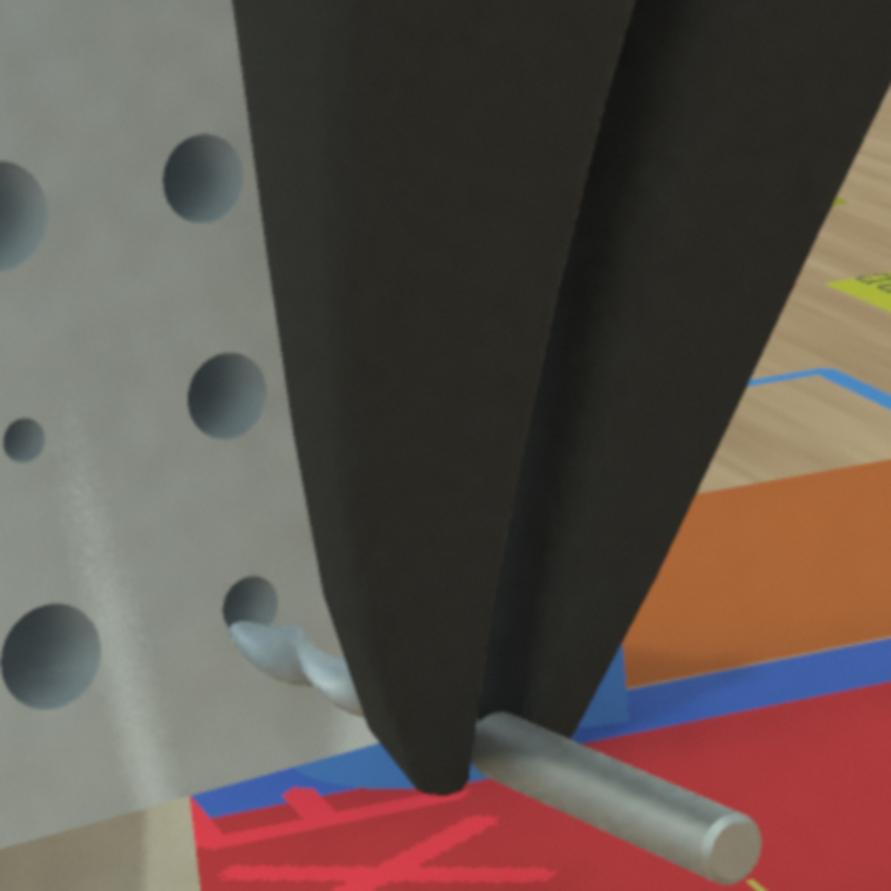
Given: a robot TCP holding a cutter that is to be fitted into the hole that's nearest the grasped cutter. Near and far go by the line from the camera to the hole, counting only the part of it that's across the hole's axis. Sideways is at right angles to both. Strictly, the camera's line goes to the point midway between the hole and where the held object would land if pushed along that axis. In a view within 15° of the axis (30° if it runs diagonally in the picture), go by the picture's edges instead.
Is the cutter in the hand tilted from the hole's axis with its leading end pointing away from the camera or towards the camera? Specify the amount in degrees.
0 degrees
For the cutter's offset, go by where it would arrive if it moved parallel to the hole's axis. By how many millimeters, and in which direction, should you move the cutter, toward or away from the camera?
2.4 mm away from the camera
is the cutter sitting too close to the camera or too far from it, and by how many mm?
too close to the camera, 2.4 mm
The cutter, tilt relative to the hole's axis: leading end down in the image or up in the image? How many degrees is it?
0 degrees
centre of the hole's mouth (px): [250, 606]
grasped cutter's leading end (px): [254, 636]
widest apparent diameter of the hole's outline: 62 px
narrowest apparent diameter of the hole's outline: 54 px
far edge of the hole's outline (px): [275, 617]
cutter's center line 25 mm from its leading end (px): [420, 710]
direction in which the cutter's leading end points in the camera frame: [-0.56, -0.17, 0.81]
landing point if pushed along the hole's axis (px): [214, 618]
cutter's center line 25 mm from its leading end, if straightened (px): [420, 712]
